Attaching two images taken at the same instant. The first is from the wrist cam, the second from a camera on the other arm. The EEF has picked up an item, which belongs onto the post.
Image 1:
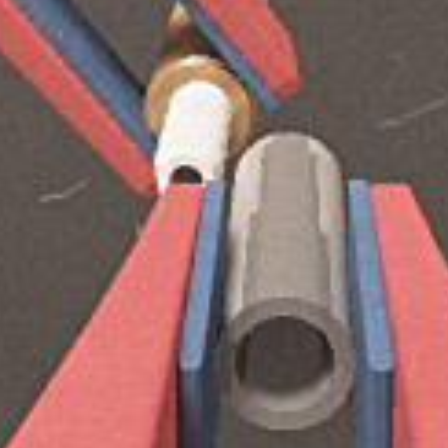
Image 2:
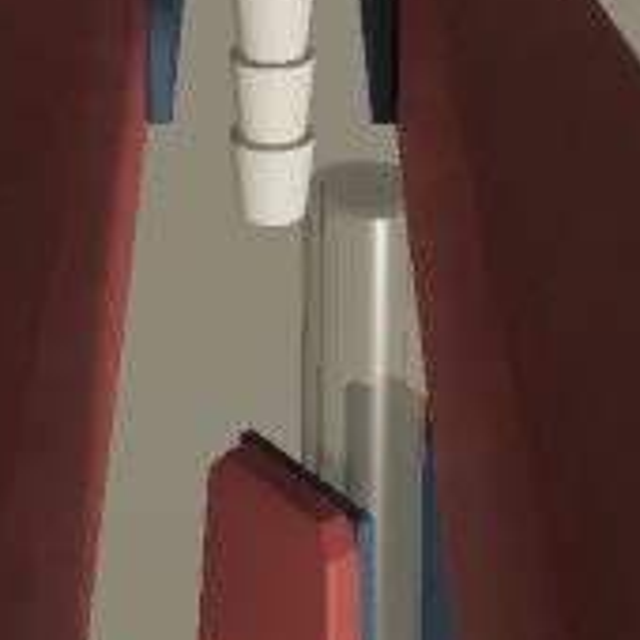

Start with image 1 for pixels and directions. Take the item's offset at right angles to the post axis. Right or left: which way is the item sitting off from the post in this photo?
right
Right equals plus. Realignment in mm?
-9.0 mm
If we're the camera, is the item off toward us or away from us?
toward us
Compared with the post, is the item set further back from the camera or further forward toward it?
Further forward
